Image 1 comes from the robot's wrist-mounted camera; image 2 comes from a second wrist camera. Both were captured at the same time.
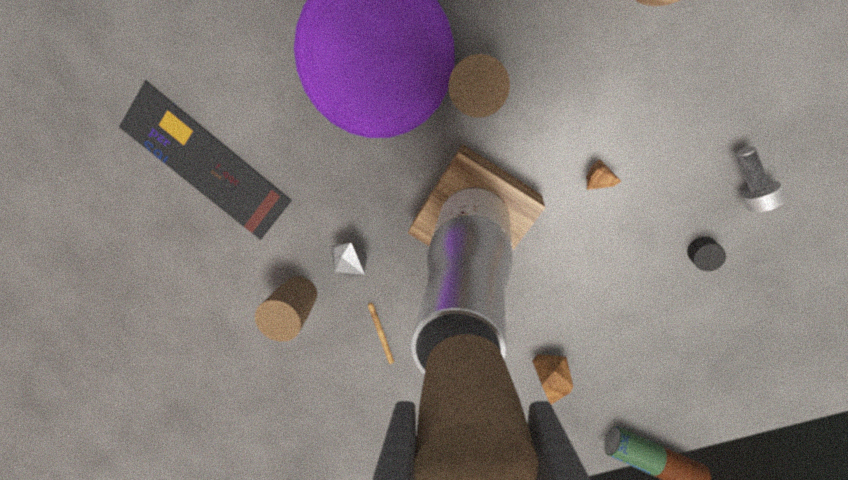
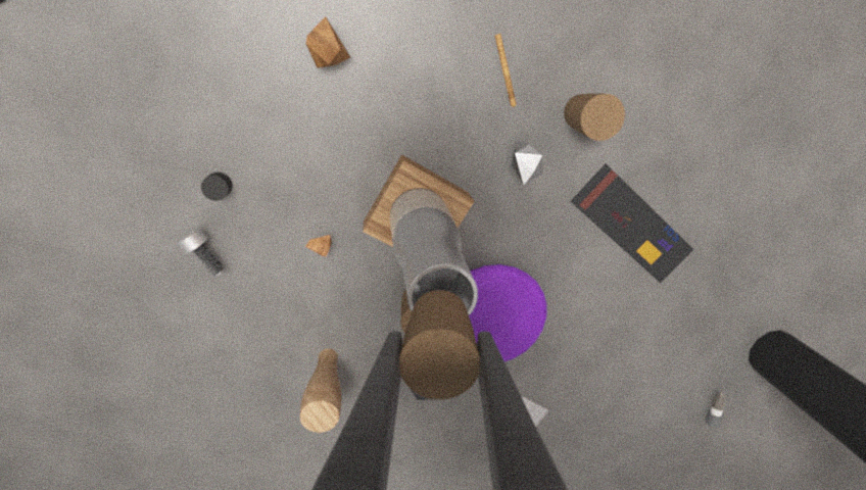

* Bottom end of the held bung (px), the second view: (439, 315)
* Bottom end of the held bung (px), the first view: (465, 367)
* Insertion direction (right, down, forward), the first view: [0.13, -0.37, 0.92]
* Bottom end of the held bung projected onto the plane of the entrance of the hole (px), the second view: (436, 302)
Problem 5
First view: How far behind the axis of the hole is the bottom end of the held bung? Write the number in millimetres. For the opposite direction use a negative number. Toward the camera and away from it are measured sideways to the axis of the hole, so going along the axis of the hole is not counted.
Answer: -2.9
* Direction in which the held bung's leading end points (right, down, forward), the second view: [0.00, -0.33, 0.94]
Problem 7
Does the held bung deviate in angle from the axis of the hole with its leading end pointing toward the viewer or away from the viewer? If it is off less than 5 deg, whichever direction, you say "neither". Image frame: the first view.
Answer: neither
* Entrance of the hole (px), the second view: (443, 297)
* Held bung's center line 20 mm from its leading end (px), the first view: (470, 413)
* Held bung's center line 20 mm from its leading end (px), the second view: (439, 338)
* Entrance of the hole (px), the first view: (457, 350)
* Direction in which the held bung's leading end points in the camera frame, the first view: [0.00, -0.39, 0.92]
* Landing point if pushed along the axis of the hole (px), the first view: (467, 344)
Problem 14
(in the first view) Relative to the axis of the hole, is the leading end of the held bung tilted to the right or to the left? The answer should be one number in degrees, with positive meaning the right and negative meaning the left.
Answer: -7
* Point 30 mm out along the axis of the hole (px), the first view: (449, 413)
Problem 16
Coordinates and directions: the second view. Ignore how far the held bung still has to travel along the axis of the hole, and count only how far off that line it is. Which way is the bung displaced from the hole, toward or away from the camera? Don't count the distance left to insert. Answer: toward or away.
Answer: away
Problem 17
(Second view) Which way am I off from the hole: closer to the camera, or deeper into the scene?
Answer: Deeper into the scene.
